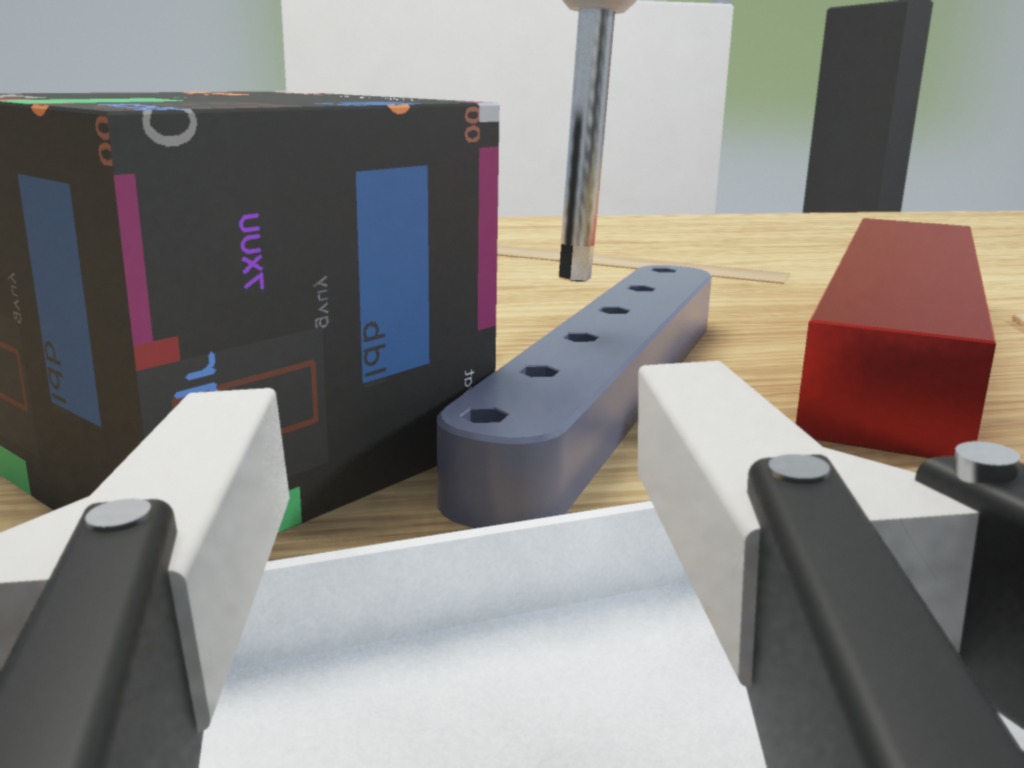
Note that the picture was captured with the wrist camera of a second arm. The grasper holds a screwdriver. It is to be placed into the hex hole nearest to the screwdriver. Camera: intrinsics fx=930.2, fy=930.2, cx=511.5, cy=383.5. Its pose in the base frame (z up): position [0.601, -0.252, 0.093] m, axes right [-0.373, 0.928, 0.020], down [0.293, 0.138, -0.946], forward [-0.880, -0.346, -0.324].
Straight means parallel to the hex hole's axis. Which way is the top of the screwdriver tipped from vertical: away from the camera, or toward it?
away

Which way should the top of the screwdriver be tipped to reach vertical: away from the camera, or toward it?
toward

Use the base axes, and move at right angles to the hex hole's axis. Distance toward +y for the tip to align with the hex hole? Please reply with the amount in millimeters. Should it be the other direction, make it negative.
3.5

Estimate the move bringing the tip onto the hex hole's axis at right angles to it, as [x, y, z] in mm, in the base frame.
[3.1, 3.5, 0.0]

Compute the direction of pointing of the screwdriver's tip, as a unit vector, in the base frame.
[0.06, -0.02, -1.00]

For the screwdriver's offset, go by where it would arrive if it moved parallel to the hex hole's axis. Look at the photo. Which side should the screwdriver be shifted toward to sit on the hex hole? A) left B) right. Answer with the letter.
B

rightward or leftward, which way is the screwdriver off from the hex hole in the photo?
leftward

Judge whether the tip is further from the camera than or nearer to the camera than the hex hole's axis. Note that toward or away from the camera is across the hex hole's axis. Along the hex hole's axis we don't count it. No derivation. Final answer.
further

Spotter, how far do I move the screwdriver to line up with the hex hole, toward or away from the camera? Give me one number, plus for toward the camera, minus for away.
+4.0 mm

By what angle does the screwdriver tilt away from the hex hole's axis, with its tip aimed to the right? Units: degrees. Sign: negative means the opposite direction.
-2

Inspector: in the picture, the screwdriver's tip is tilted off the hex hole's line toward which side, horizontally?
Left
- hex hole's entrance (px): (580, 337)
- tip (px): (574, 279)
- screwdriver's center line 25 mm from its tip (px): (582, 188)
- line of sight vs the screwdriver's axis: 81 degrees
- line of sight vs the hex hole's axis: 74 degrees
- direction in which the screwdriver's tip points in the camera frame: [-0.06, 0.96, 0.27]
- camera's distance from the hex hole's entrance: 26.3 cm
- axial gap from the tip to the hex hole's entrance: 15.5 mm
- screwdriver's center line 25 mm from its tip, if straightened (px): (578, 189)
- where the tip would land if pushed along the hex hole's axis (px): (572, 332)
